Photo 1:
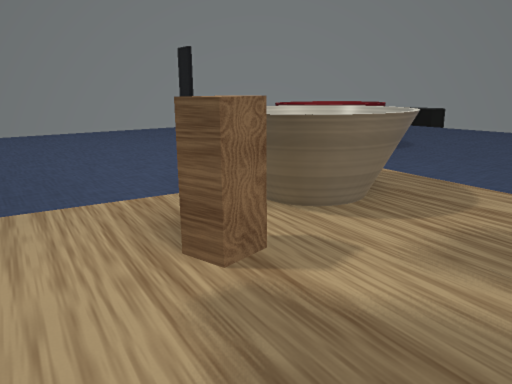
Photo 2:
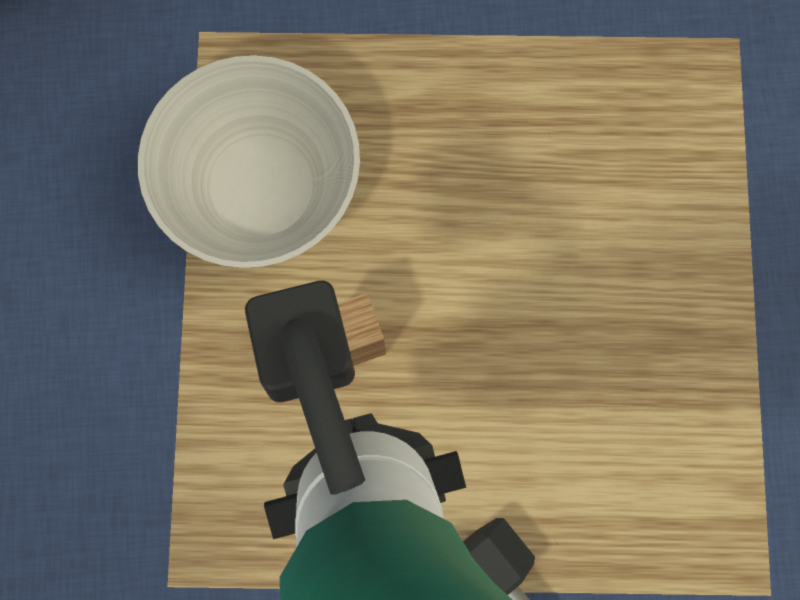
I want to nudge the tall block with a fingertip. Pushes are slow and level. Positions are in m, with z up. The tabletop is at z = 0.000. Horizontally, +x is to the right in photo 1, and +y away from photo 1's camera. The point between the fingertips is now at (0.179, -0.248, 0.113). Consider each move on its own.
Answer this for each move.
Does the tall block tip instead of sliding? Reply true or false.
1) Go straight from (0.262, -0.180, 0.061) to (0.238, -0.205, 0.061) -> true
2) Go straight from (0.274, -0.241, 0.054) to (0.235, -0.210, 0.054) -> true
